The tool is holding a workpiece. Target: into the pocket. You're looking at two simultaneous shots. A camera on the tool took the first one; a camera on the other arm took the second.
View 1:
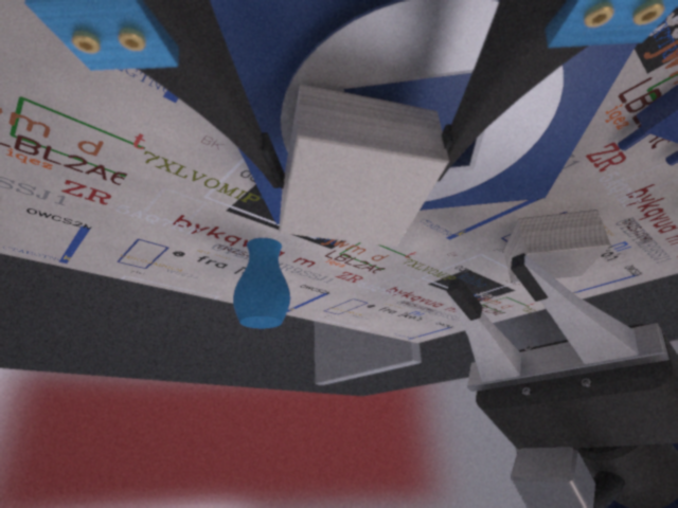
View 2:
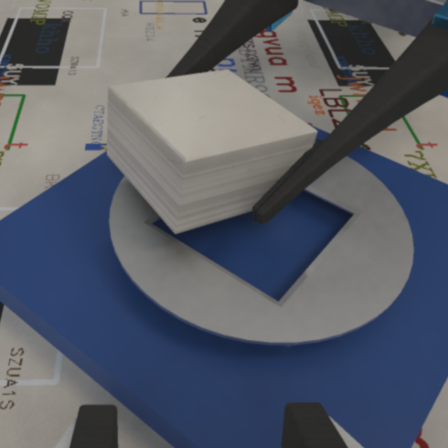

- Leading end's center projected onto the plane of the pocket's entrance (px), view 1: [352, 141]
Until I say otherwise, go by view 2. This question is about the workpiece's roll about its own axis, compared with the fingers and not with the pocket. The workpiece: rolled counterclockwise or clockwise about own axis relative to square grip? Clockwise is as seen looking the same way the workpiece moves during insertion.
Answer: Clockwise
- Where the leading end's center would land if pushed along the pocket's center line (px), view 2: [197, 186]
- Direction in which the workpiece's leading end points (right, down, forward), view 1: [-0.02, -0.83, 0.56]
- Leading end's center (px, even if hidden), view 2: [198, 177]
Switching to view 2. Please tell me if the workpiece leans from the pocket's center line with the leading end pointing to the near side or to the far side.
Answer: Near side
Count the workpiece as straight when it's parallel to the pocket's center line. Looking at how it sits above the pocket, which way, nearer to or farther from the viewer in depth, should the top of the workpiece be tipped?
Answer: Toward the viewer
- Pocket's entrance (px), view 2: [254, 216]
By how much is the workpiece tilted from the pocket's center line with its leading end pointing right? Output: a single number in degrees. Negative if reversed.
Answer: -3
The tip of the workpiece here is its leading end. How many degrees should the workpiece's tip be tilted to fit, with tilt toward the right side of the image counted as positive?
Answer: 3°
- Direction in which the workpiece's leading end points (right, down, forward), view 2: [-0.10, 0.71, 0.70]
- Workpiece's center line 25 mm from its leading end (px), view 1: [355, 195]
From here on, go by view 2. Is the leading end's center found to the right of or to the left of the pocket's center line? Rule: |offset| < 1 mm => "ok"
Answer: Left
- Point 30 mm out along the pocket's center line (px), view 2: [269, 147]
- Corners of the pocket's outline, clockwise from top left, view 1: [343, 90], [496, 71], [470, 167], [355, 179]
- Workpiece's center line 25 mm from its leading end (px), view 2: [208, 115]
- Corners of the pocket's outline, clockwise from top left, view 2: [151, 222], [236, 153], [355, 212], [279, 300]
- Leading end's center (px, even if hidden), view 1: [352, 150]
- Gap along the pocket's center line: 4.6 mm
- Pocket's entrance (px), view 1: [414, 133]
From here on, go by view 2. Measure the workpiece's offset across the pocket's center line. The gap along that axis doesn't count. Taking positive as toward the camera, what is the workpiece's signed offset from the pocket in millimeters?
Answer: -12.5 mm
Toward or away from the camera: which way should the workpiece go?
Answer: Toward the camera
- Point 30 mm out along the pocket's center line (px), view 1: [424, 194]
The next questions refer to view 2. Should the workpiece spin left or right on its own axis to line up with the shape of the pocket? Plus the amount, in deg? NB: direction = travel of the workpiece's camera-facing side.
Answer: Right, 20°
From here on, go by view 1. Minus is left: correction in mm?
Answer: 25.9 mm
